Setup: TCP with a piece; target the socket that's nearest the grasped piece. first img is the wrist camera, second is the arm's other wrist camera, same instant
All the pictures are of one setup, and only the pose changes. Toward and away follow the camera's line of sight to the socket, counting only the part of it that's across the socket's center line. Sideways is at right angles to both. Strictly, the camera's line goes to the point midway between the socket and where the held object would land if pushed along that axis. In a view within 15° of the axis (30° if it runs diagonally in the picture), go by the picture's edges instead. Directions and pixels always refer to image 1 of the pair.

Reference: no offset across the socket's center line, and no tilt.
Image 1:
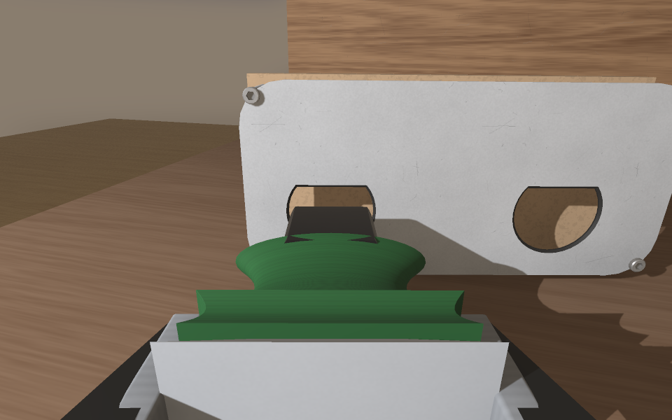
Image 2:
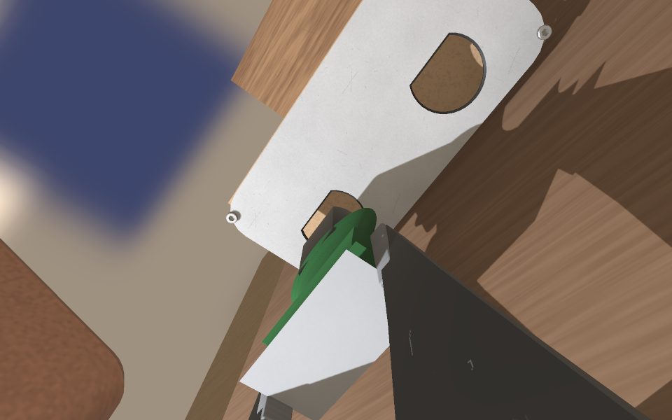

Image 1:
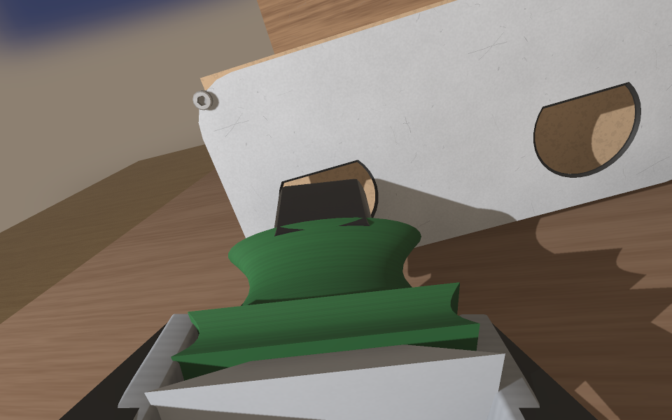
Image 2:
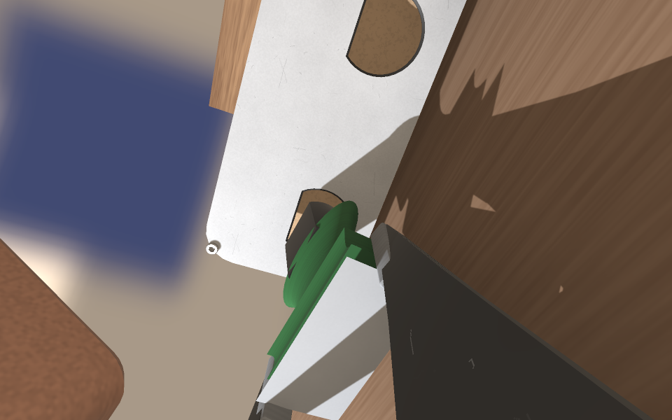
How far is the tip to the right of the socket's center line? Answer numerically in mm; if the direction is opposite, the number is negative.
-2
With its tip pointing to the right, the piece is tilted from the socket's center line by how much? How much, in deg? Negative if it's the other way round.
-2
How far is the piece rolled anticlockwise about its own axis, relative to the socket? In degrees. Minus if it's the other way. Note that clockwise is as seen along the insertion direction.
-11
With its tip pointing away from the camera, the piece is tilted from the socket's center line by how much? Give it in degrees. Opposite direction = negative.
-7
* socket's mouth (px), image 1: (328, 199)
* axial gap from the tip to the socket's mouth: 4 mm

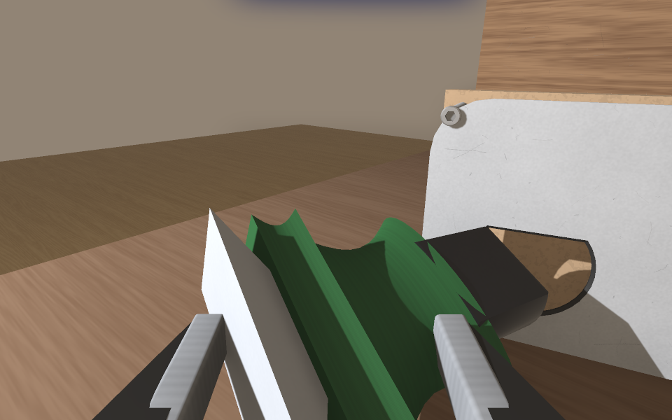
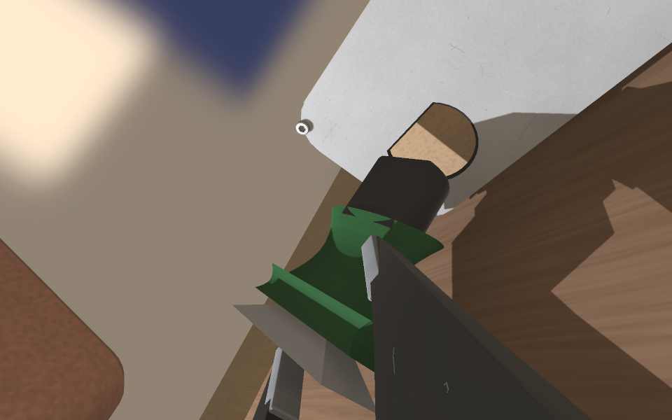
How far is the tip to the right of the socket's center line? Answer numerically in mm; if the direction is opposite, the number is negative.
-8
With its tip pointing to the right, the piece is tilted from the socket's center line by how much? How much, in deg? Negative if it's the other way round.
+34
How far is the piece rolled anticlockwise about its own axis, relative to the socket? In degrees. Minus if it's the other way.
-28
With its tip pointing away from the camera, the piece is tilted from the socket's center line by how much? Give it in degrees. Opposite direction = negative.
+8
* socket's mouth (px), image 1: (528, 265)
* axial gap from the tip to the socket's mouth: 11 mm

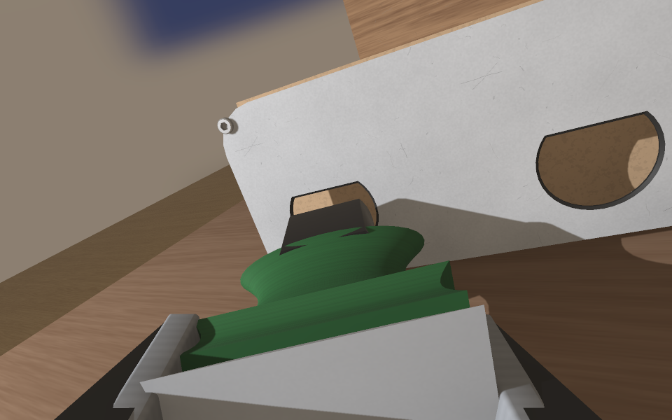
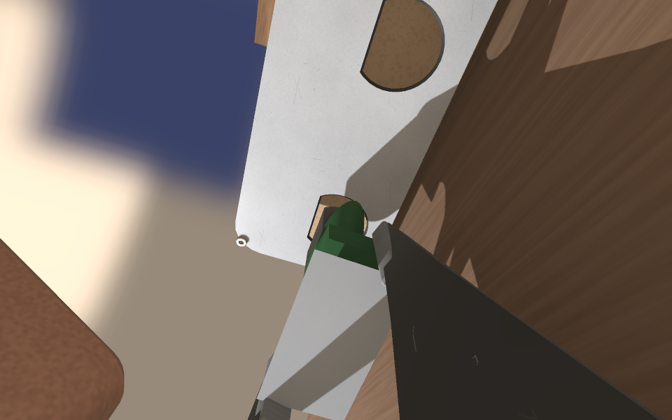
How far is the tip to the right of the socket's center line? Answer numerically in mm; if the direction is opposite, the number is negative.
+2
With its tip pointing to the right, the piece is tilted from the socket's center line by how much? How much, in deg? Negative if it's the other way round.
-11
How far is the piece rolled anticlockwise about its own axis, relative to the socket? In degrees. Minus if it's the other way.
-3
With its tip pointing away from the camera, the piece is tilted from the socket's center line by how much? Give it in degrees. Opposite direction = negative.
+9
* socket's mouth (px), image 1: (333, 215)
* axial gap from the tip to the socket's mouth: 13 mm

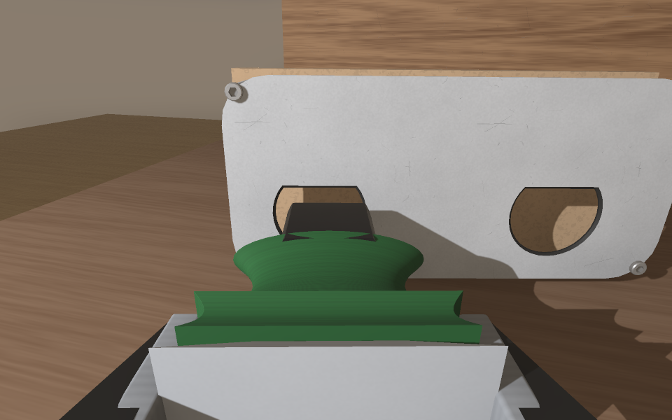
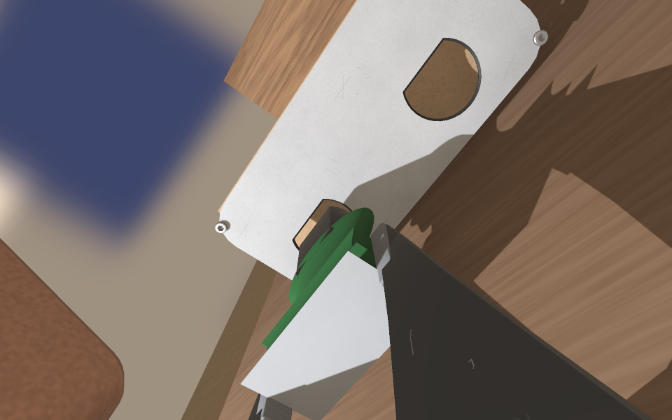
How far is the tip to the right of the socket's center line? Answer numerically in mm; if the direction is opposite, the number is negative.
+4
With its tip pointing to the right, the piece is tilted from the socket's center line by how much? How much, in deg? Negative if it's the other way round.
0
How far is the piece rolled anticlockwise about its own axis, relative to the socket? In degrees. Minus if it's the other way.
0
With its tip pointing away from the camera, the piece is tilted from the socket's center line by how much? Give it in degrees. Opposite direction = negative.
-1
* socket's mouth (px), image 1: (319, 213)
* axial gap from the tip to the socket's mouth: 10 mm
